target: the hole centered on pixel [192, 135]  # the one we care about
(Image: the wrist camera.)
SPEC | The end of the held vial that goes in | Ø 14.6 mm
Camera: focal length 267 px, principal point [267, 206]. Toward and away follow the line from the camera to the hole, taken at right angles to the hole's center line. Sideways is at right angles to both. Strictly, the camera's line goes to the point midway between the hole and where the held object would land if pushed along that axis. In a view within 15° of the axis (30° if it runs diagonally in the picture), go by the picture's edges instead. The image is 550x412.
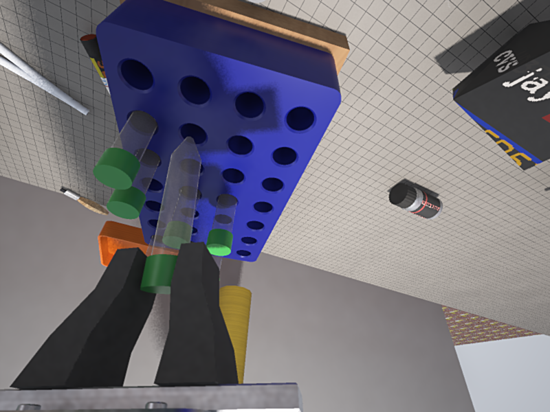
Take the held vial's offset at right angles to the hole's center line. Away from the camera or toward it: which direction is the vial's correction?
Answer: Away from the camera.

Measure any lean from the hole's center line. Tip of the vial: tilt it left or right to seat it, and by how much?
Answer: Right by 8°

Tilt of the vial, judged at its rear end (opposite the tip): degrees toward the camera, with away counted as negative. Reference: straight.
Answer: -6°

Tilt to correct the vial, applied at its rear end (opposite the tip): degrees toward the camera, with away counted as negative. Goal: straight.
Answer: 6°
